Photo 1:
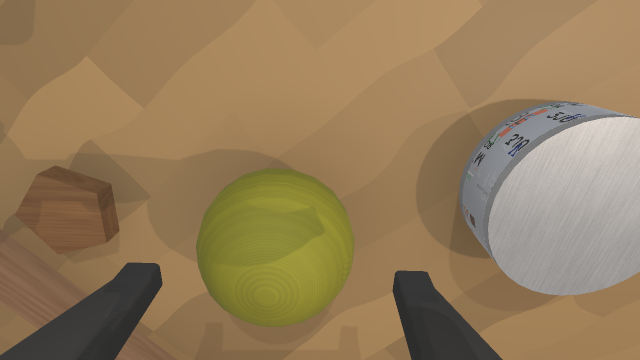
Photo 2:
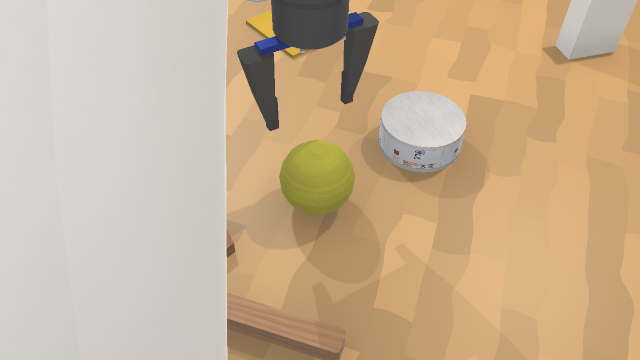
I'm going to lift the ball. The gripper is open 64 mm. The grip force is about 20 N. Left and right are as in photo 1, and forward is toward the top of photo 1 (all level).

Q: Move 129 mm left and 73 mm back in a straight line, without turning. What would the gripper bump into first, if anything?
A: Nothing
